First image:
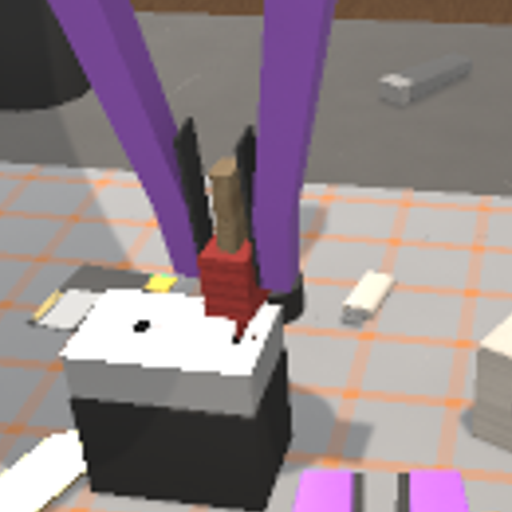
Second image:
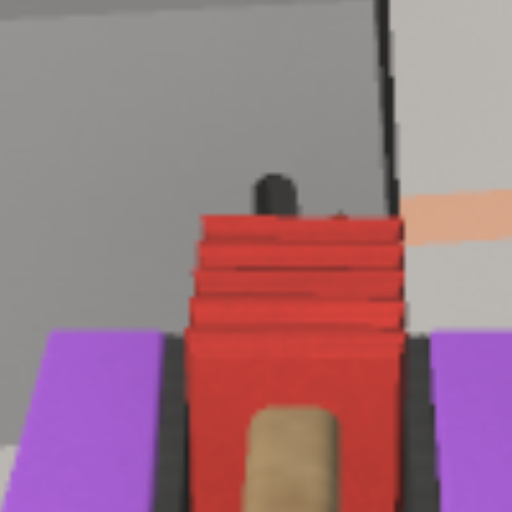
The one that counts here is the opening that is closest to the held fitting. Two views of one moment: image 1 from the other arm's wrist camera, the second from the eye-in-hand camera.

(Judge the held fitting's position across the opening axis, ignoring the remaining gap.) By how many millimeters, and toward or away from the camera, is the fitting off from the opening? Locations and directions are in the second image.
1.6 mm away from the camera.
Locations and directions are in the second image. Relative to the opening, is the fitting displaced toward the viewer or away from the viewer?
Away from the viewer
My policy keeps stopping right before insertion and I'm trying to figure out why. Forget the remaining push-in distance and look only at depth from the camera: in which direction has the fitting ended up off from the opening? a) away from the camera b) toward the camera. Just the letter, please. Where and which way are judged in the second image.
a
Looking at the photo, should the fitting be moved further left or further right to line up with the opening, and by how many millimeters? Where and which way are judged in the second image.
Further left, 2.1 mm
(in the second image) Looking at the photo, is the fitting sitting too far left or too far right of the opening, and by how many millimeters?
Too far right, 2.1 mm
